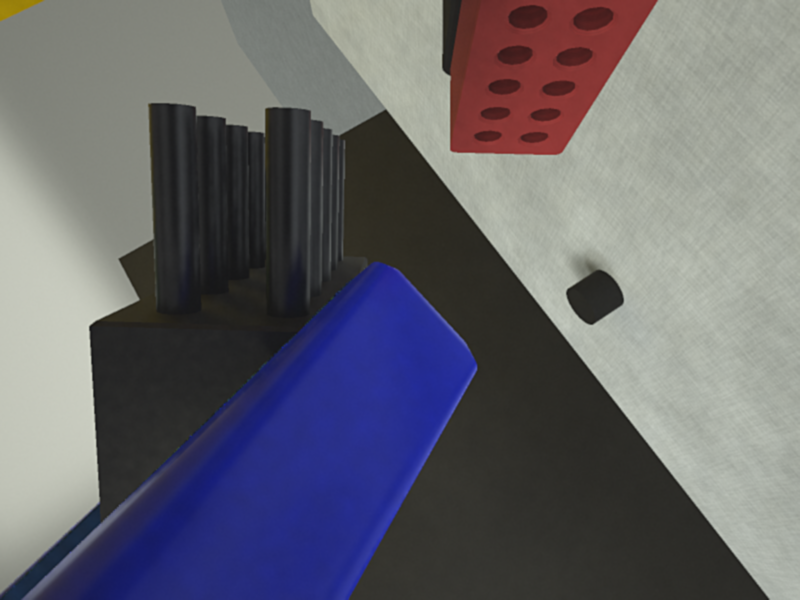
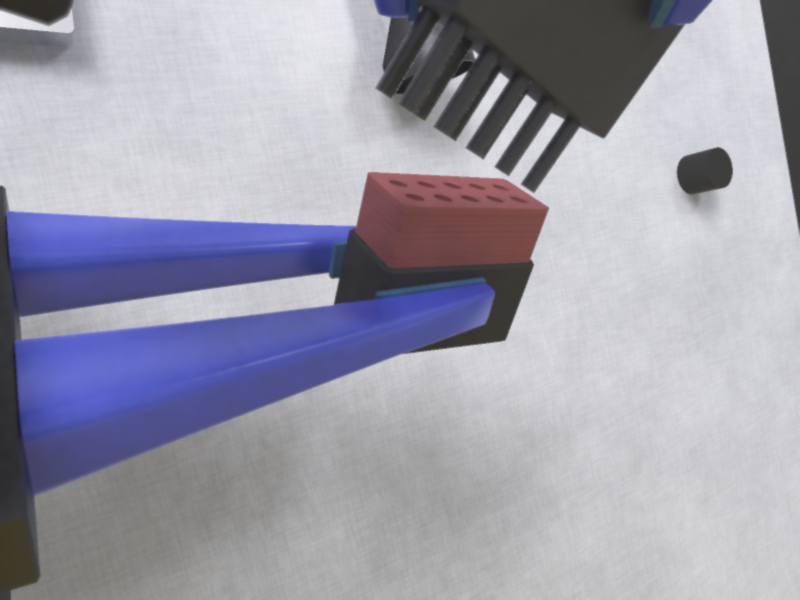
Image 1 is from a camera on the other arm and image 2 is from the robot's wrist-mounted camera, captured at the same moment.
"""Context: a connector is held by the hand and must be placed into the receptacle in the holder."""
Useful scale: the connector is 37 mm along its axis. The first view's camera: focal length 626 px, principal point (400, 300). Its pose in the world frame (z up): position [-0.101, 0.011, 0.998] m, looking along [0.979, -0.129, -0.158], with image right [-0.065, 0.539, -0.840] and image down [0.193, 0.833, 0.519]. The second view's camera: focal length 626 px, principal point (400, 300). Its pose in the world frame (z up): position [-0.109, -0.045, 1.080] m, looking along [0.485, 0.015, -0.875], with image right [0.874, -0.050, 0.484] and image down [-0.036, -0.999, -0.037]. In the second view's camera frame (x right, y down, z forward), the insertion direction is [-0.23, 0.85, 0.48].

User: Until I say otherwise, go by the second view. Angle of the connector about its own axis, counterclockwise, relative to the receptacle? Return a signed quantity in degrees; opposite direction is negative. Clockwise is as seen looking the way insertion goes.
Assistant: -0.6
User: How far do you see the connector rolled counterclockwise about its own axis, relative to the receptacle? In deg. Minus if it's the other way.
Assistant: -0.6
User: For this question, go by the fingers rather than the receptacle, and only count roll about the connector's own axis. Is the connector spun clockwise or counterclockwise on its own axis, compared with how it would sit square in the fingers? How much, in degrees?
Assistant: Counterclockwise, 34.4 degrees
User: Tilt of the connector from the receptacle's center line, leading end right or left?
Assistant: Left
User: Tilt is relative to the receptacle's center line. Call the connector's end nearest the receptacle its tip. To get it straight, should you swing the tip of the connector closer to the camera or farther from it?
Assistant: farther
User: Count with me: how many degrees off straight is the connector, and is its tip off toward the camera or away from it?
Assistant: 13.7 degrees, toward the camera.
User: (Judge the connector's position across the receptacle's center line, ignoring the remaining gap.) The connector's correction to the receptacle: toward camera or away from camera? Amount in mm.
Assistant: Away from camera, 42.4 mm.
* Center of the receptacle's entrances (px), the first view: (531, 90)
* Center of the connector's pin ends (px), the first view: (273, 127)
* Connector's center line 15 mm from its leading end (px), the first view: (273, 283)
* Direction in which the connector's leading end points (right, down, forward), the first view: [0.03, -0.98, -0.19]
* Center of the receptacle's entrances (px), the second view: (461, 190)
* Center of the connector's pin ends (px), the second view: (460, 144)
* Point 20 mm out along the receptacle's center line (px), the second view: (484, 111)
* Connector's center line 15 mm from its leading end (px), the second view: (510, 66)
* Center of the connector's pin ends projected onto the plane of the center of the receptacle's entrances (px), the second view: (429, 252)
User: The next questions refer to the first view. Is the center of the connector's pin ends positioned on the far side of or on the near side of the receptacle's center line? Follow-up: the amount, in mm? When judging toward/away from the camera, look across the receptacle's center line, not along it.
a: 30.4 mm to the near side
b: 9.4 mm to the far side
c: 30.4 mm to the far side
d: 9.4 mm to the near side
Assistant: a
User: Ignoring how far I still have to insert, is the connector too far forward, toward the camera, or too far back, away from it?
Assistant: It's too far forward.
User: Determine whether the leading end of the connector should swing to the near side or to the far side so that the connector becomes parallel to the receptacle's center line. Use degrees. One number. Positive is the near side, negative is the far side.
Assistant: -21.9
